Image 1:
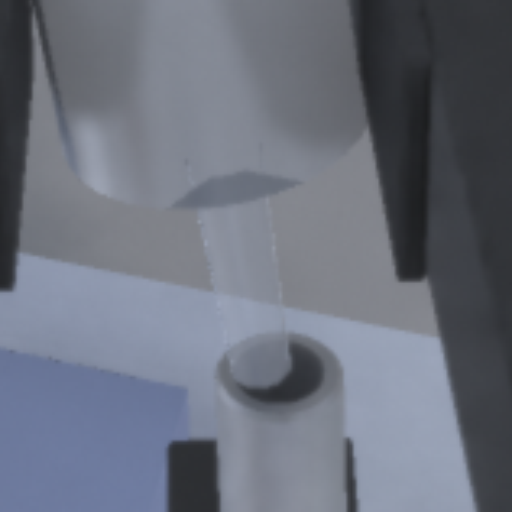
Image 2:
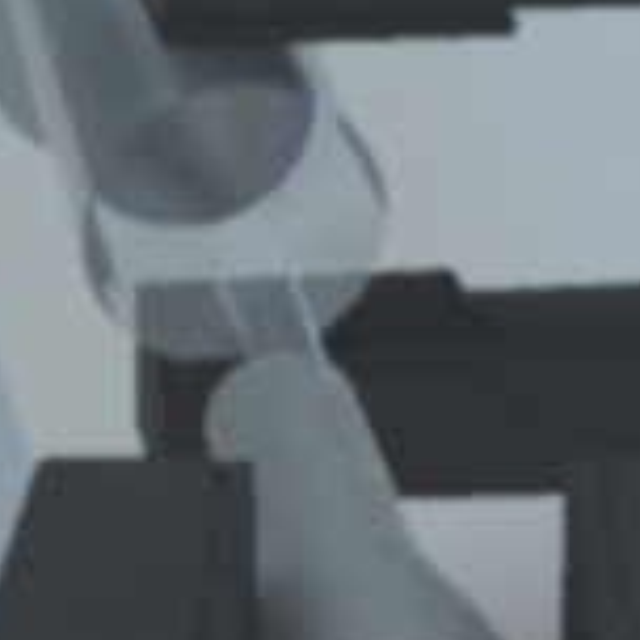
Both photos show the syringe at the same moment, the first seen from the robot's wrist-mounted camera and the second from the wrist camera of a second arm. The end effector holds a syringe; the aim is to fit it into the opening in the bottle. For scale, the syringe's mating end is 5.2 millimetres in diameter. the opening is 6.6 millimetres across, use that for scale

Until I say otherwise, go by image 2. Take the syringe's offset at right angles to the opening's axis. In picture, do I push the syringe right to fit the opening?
No

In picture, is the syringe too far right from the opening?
Yes

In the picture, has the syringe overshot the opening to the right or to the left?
It has overshot to the right.

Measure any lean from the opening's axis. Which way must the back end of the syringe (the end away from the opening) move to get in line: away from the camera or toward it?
Away from the camera

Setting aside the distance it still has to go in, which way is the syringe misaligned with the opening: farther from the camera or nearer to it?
Nearer

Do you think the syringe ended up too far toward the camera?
Yes

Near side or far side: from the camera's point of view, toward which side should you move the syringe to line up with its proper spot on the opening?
Far side
